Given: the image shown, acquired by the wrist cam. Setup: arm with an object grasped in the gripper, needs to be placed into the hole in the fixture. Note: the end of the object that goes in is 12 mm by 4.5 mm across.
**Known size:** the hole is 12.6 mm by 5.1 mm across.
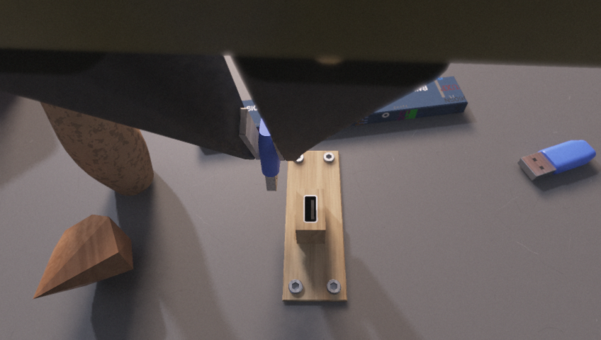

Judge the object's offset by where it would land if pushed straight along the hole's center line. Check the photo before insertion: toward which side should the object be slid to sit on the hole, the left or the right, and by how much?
The right, 15 mm
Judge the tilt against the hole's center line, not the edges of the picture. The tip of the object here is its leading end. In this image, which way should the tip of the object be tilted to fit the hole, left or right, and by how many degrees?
Right, 2 degrees
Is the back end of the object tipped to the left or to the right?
right
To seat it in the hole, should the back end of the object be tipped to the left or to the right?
left
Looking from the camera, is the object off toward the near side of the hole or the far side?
Far side
